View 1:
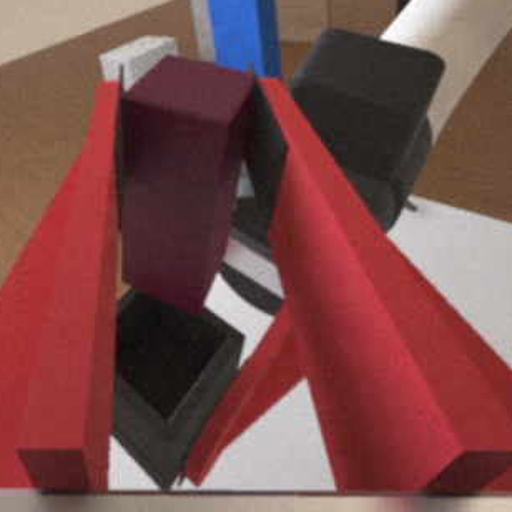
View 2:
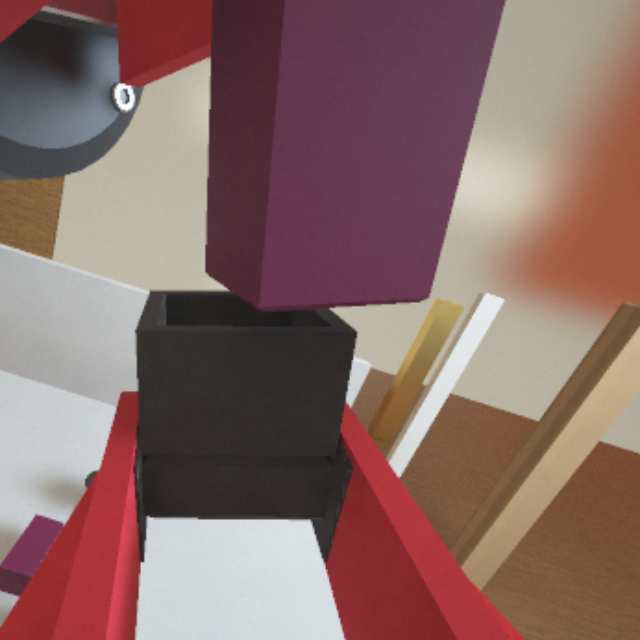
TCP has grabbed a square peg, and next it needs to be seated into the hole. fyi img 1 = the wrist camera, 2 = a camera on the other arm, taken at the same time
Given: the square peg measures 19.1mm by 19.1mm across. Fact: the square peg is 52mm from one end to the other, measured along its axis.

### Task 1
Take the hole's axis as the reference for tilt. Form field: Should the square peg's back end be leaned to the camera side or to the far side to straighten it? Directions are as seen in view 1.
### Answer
The back end should be leaned 2° to the camera side.
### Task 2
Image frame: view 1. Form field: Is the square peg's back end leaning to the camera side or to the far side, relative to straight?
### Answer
The back end leans 2° to the far side.
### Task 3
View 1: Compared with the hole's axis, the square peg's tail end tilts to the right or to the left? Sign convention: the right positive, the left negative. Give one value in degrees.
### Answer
+1
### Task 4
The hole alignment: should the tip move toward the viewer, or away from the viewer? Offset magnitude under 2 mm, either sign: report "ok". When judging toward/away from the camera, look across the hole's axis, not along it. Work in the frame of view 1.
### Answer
Toward
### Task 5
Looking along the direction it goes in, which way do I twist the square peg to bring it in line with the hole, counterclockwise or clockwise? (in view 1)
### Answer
Twist it 14° clockwise.
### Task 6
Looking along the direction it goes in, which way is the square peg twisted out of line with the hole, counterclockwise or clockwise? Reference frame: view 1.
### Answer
It's twisted 14° counterclockwise out of line.
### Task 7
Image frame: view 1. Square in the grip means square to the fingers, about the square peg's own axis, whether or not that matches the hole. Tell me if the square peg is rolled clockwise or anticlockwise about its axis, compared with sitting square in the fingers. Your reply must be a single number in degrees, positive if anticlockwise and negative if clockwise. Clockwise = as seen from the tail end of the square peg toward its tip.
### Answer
-27
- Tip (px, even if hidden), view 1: (175, 269)
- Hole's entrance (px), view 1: (159, 341)
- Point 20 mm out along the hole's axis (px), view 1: (160, 287)
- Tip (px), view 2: (304, 288)
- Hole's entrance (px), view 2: (236, 307)
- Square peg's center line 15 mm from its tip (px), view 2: (323, 138)
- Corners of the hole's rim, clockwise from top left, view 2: (166, 293), (294, 294), (328, 325), (159, 324)
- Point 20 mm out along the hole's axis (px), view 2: (245, 150)
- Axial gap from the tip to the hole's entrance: 5.2 mm
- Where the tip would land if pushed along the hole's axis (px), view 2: (299, 331)
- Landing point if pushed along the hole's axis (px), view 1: (174, 282)
